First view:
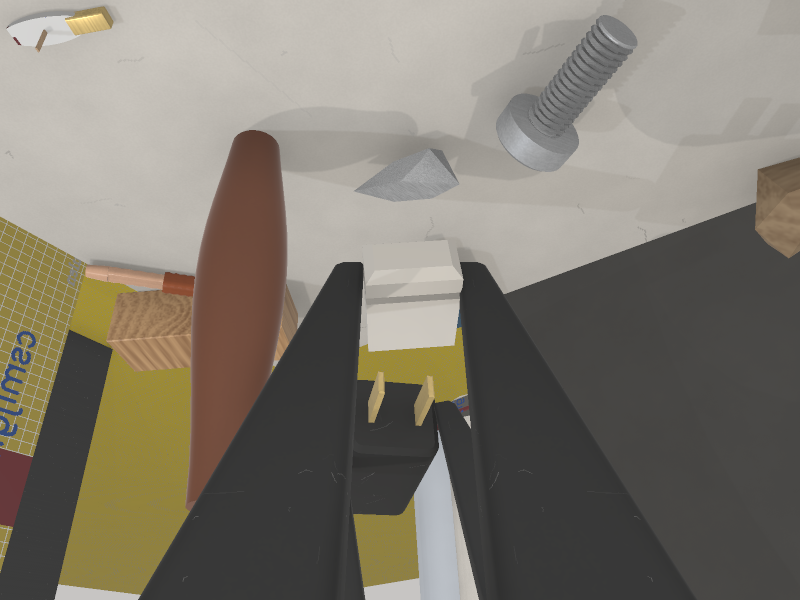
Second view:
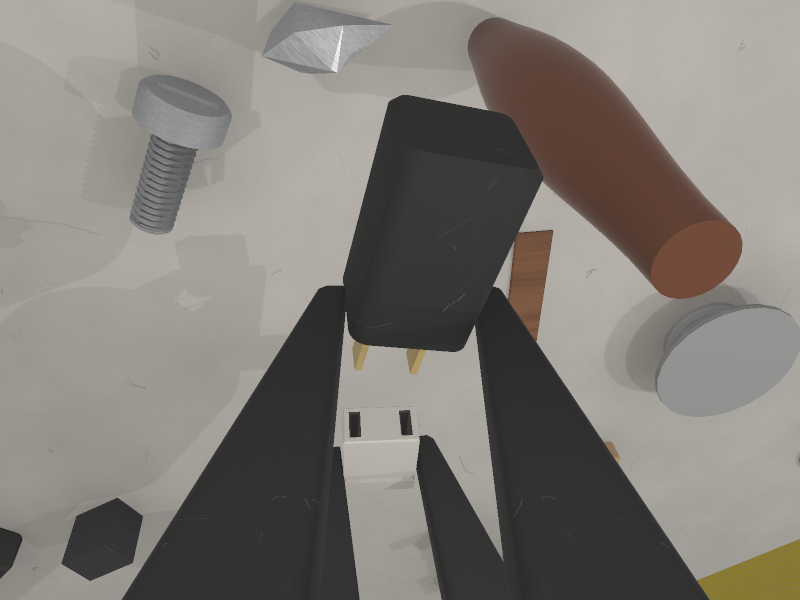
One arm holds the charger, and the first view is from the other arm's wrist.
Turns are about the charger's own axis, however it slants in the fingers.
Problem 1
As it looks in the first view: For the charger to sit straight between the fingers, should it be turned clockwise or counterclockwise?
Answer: Counterclockwise
